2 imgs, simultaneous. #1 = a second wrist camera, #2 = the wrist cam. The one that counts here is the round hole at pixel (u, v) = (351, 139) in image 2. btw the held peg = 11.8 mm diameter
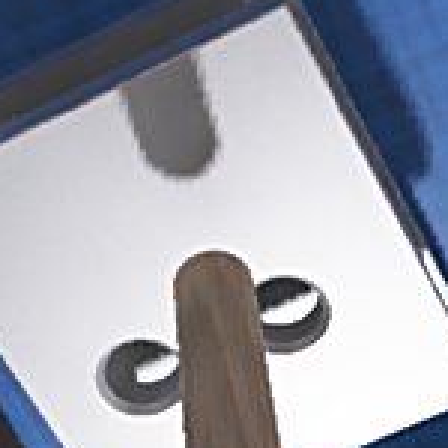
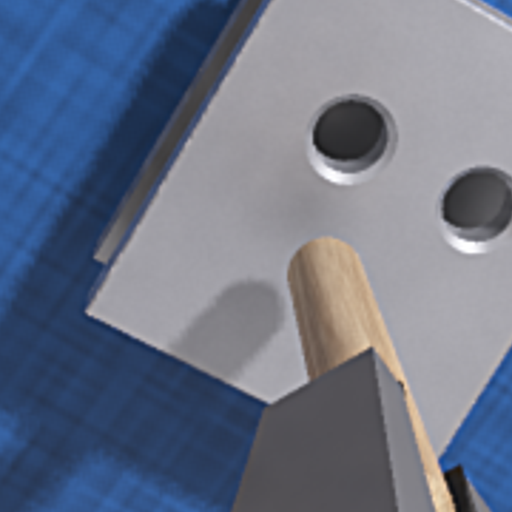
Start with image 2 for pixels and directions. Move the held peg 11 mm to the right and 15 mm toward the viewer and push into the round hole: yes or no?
No. Swing the held peg's rear end 2.5° away from the viewer, pivoting on its leading end. Then make that move, and slide it straight in.
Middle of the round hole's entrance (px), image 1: [283, 315]
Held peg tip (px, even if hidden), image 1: [212, 277]
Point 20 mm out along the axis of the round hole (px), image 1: [294, 392]
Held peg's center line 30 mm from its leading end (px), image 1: [228, 409]
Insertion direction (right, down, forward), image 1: [0.00, -0.37, 0.93]
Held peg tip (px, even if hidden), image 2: [323, 269]
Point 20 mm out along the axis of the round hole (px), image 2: [370, 181]
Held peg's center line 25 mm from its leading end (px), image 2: [344, 338]
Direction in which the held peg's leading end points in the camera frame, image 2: [-0.11, -0.13, 0.99]
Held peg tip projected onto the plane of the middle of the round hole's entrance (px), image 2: [315, 240]
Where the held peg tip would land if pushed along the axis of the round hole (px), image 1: [210, 238]

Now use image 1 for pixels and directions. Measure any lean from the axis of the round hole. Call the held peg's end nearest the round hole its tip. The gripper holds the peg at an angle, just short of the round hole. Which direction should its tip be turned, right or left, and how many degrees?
Right, 2.2 degrees

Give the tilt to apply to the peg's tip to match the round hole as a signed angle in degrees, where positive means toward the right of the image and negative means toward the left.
+2.2°

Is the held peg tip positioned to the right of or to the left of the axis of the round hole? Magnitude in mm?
Left, 10 mm

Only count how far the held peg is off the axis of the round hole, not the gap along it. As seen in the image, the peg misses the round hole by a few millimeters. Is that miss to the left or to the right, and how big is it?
To the left, 10 mm
